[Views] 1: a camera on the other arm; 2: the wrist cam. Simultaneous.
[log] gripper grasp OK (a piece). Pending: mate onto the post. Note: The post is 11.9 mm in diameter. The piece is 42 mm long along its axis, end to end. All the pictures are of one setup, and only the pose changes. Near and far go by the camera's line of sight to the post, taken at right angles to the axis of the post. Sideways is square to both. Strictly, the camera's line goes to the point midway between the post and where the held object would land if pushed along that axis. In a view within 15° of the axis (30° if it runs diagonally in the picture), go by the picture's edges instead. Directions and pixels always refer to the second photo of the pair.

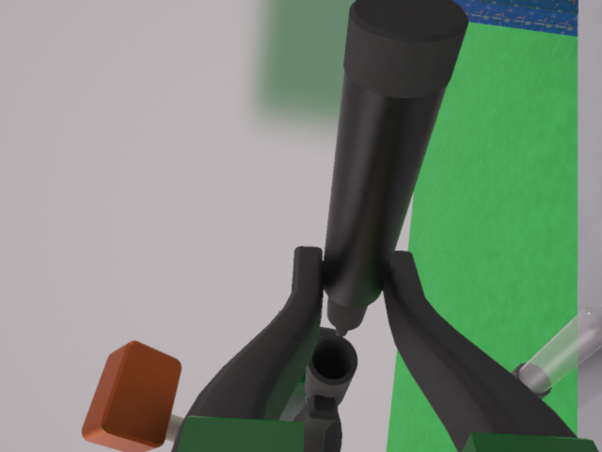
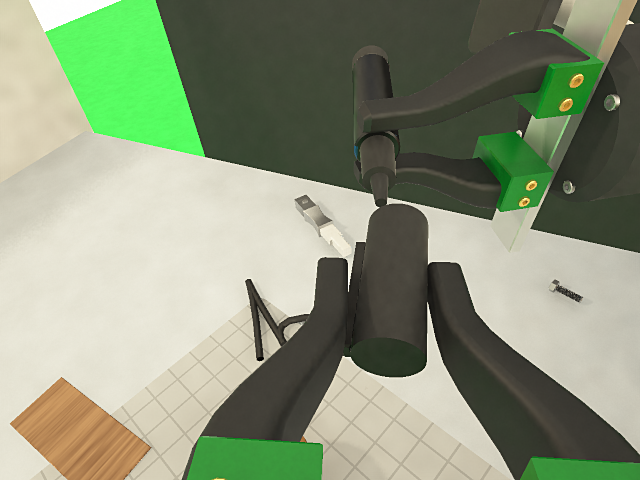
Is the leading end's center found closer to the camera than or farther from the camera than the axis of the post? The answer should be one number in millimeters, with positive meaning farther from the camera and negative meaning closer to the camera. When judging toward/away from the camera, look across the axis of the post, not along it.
-1
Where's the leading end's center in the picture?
(398,224)
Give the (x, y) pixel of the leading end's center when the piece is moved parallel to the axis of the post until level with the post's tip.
(395,198)
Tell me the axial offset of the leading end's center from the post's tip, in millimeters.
11

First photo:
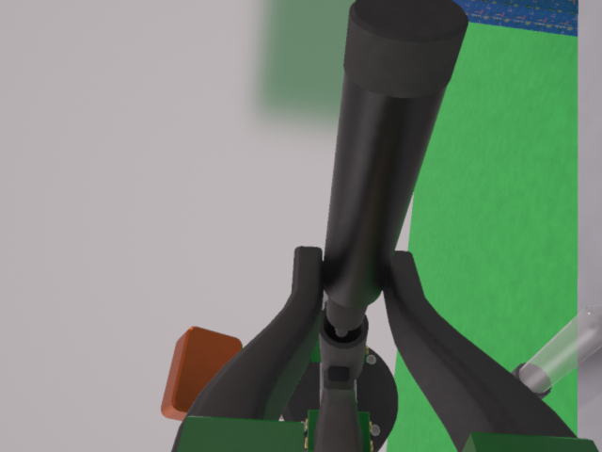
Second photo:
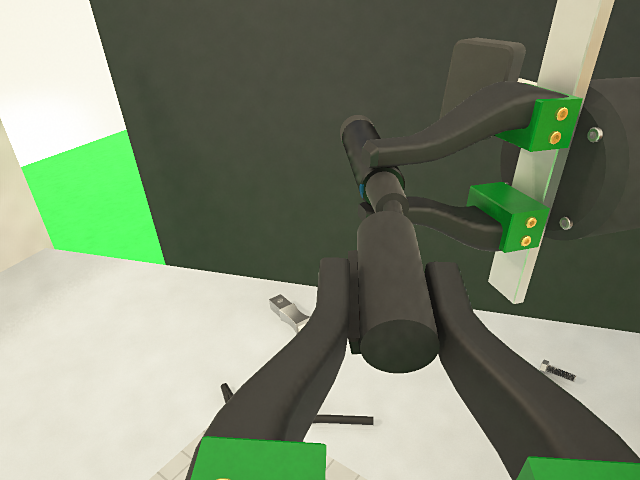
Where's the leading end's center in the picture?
(385,234)
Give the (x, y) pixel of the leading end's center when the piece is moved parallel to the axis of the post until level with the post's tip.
(383,228)
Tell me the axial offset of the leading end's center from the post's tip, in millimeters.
4

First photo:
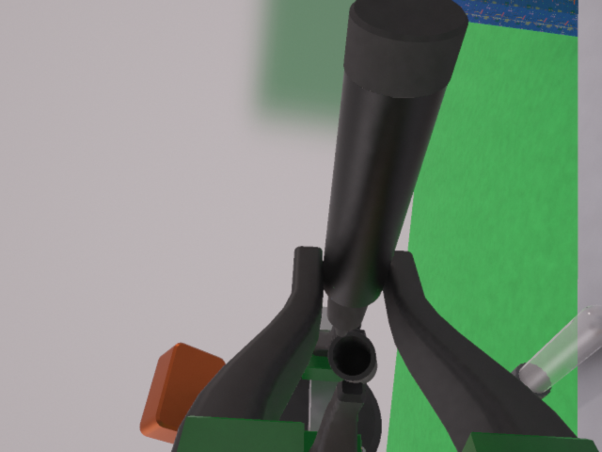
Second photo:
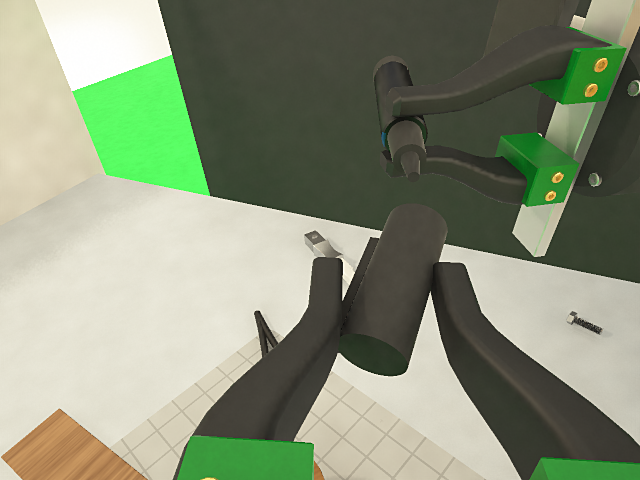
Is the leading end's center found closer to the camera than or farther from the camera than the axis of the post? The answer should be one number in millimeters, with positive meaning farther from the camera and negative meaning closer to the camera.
5
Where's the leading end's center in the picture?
(417,225)
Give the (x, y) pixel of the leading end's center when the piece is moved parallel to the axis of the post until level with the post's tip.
(410,191)
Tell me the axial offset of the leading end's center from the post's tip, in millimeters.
17

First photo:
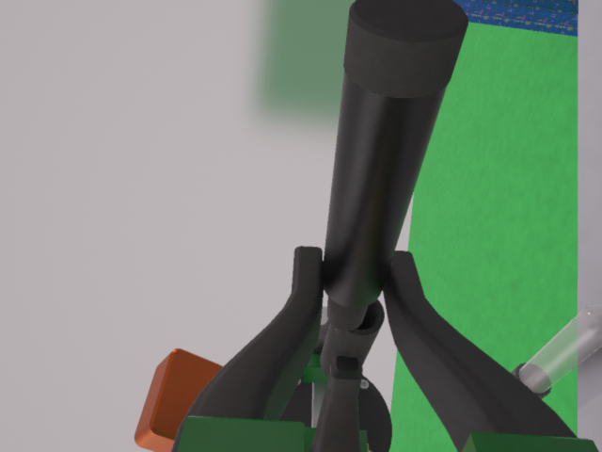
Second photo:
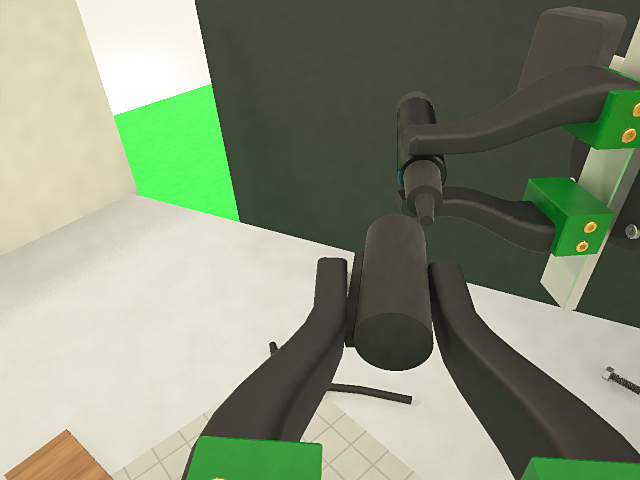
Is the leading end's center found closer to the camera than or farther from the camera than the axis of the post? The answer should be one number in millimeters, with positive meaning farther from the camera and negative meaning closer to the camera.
5
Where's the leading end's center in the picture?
(395,238)
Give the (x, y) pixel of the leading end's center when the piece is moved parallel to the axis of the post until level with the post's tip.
(395,236)
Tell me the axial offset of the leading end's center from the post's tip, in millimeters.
1
